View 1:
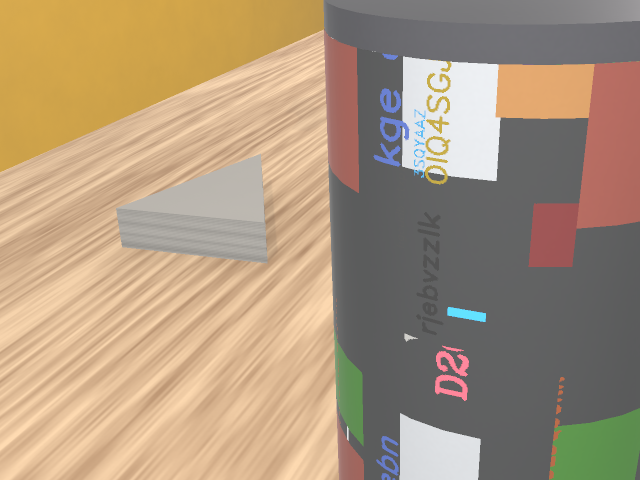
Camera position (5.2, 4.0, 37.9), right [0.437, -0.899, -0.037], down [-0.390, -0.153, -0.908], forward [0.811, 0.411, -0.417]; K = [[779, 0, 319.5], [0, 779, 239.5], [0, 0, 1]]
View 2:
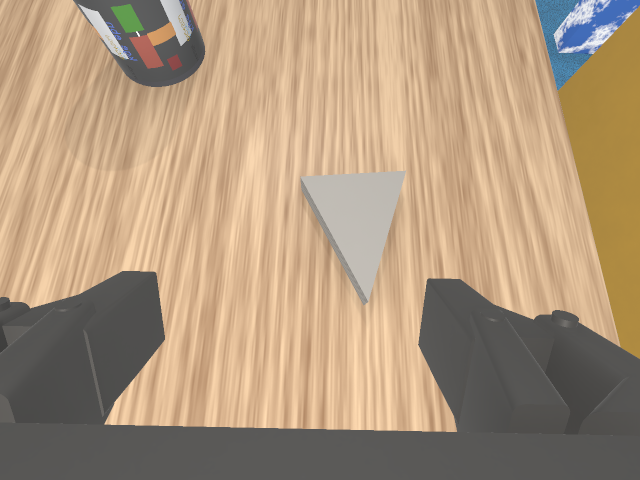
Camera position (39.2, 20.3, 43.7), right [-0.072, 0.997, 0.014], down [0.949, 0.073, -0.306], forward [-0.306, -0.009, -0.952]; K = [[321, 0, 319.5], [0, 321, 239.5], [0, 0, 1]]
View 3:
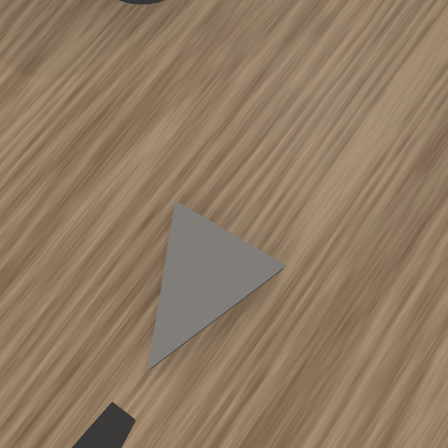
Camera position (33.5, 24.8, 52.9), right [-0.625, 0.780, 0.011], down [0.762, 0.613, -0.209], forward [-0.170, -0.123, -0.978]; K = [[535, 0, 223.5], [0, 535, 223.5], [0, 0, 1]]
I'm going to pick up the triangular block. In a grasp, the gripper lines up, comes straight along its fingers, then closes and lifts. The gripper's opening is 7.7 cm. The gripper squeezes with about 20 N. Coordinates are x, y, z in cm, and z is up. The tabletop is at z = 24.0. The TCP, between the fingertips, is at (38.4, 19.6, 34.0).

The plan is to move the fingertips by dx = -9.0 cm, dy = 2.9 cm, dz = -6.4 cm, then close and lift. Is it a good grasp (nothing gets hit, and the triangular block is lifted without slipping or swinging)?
No

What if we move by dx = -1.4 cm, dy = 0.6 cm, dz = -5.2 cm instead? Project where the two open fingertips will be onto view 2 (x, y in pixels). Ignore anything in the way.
(232, 289) and (399, 293)

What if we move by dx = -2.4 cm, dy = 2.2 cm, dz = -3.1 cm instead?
(263, 259) and (450, 264)
